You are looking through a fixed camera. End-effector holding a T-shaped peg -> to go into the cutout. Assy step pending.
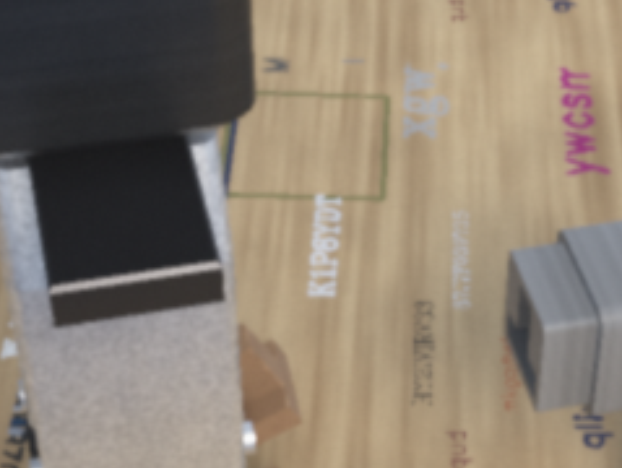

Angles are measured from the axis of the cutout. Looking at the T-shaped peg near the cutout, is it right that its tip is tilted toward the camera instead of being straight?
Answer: Yes
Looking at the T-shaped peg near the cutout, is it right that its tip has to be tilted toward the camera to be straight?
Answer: No
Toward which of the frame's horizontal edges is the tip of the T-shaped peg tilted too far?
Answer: Toward the top edge
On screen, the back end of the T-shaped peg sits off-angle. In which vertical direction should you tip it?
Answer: Up
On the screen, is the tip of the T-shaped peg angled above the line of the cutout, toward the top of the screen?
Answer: Yes
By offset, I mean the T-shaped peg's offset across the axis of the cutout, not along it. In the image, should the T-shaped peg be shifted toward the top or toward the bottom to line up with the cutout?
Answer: Toward the bottom
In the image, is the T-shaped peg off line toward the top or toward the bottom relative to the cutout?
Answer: Toward the top
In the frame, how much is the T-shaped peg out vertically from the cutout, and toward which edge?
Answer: 2 mm, toward the top edge
